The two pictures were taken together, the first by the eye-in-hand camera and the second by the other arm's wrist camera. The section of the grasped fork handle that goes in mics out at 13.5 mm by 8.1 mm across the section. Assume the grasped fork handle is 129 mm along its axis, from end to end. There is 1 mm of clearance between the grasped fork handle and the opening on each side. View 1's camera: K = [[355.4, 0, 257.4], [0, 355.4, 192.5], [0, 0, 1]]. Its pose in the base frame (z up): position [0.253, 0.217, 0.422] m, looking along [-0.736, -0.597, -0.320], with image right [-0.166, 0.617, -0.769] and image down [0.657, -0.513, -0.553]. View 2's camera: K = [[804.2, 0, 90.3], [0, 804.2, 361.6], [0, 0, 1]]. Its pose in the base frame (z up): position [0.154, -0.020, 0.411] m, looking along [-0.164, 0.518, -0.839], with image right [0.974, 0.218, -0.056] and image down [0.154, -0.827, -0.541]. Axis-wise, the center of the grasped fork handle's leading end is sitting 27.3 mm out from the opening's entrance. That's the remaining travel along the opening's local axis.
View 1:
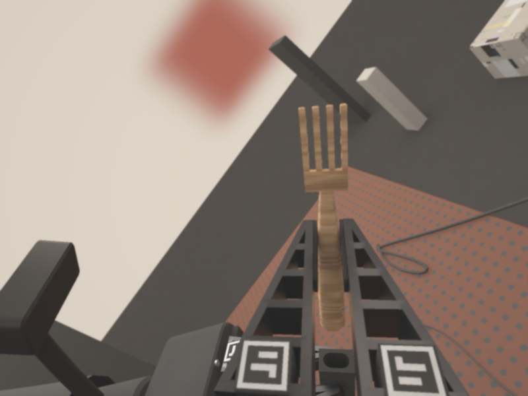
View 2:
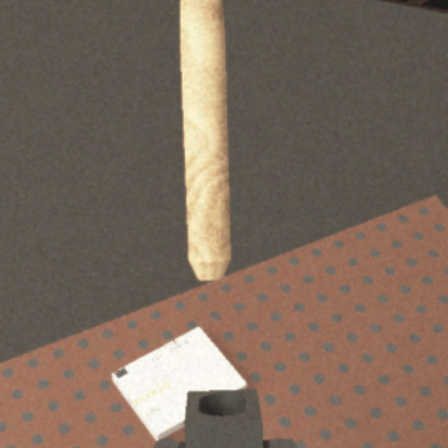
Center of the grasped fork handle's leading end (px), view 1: (332, 327)
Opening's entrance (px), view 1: (336, 360)
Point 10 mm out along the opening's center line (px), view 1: (335, 349)
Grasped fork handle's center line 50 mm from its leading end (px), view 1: (329, 260)
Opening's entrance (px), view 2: (222, 404)
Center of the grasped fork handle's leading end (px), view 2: (210, 276)
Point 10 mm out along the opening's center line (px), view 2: (220, 358)
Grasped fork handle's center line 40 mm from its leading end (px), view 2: (203, 66)
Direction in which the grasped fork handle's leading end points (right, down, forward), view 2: [0.07, 0.96, 0.25]
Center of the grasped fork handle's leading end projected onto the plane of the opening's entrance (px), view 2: (215, 406)
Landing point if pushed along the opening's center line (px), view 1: (334, 357)
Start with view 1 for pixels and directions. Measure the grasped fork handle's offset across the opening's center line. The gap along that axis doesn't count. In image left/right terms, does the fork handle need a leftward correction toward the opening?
No
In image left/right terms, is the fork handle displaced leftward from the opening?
Yes
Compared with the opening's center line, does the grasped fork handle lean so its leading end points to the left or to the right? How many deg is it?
0.0 degrees
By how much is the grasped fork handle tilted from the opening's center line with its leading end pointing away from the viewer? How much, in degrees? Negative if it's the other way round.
0.1
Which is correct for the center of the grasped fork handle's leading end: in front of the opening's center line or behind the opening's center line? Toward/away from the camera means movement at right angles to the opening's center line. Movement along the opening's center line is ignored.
Behind
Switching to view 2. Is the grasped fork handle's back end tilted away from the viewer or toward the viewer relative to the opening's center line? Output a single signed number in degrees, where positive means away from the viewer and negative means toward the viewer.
0.0
